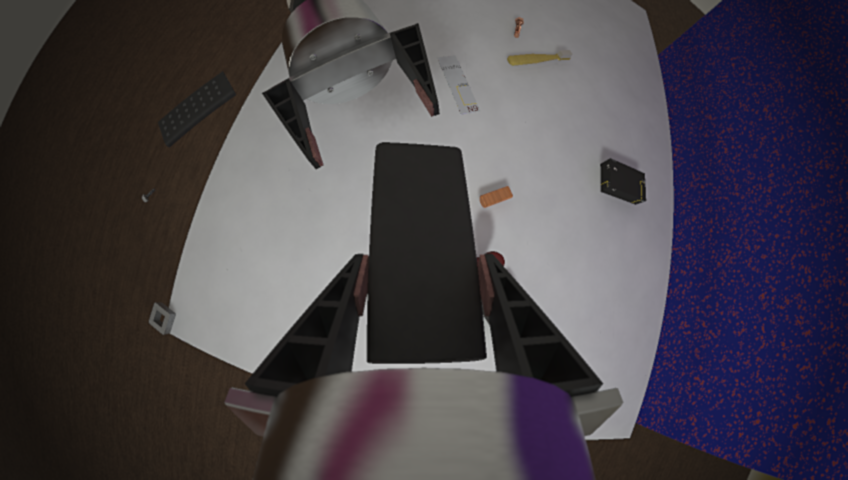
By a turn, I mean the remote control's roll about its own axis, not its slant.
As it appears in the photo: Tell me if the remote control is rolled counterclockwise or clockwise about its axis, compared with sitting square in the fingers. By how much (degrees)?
8° clockwise
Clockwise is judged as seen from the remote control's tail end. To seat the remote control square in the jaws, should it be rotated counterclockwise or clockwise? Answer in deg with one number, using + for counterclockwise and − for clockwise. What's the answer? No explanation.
+8
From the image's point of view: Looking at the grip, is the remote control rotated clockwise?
Yes
